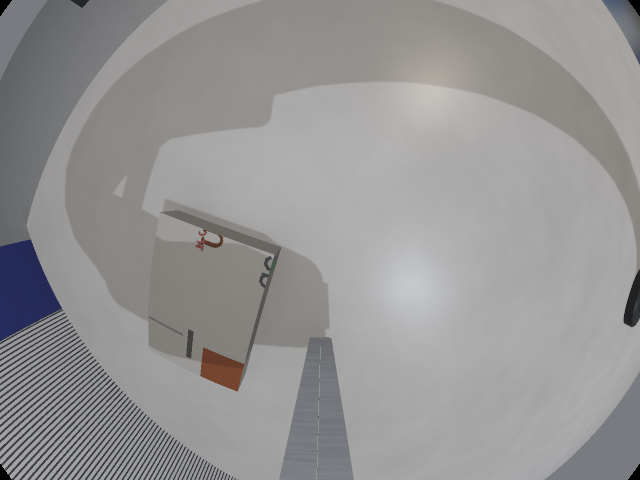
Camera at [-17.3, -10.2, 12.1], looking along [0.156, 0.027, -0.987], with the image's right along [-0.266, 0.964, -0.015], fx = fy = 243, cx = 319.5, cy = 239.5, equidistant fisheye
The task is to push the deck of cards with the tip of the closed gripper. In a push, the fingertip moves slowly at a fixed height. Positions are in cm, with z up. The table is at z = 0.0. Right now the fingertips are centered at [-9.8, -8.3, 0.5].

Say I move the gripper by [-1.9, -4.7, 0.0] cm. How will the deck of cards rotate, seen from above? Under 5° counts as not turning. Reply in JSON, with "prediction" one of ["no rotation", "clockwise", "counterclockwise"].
{"prediction": "counterclockwise"}

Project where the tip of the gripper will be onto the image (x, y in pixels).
[245, 291]

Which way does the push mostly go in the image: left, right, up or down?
left

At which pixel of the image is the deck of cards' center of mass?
[203, 306]

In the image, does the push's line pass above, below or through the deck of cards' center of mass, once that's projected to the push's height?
Above it

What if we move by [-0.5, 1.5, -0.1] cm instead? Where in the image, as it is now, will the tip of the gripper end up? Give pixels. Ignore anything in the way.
[348, 341]

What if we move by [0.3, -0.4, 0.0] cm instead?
[312, 347]

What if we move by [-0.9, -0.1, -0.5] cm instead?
[323, 326]
